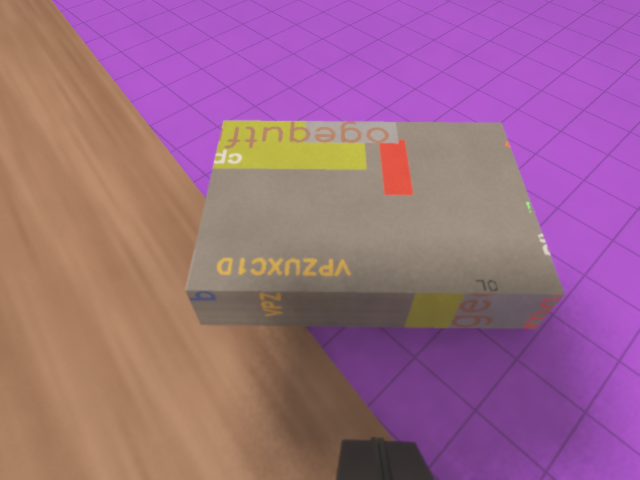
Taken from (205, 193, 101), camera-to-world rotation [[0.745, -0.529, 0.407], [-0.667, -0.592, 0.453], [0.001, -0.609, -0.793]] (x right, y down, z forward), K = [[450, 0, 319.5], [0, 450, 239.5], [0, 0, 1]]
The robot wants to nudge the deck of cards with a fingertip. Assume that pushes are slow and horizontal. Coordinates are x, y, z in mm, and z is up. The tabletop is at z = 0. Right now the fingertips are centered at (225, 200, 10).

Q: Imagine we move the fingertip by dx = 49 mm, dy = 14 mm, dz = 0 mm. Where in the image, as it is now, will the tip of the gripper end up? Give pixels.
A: (473, 266)

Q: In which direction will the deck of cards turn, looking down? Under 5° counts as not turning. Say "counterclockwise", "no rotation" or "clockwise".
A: counterclockwise
